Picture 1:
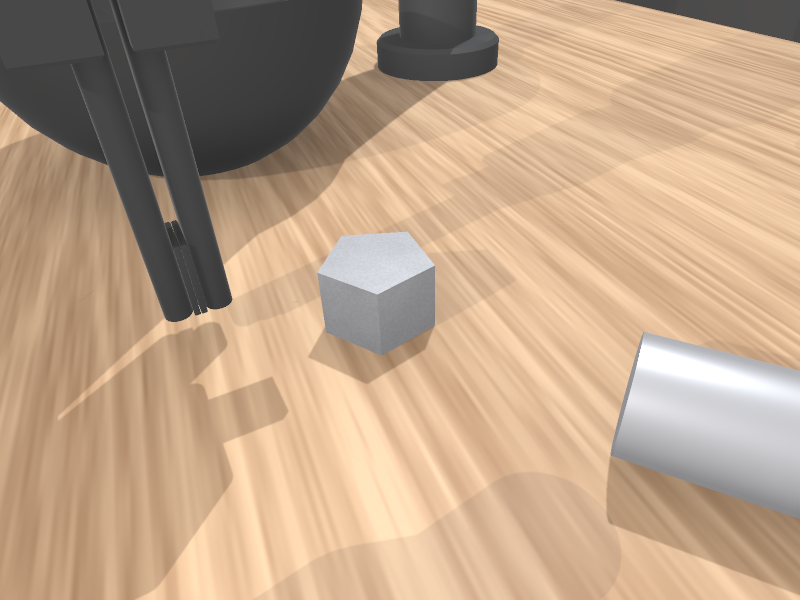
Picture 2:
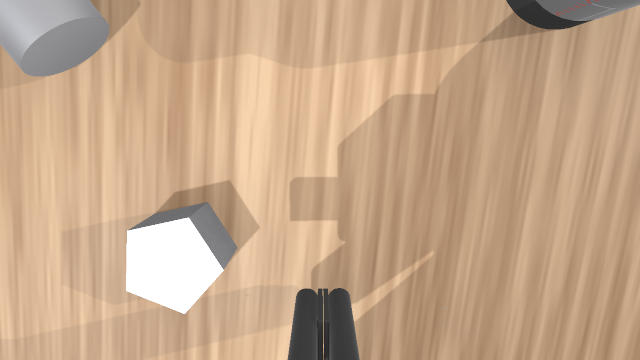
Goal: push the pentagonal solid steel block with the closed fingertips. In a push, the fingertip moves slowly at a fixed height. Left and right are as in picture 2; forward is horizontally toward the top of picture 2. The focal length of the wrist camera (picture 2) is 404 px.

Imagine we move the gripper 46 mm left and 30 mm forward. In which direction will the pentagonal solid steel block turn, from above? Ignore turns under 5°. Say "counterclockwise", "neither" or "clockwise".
counterclockwise
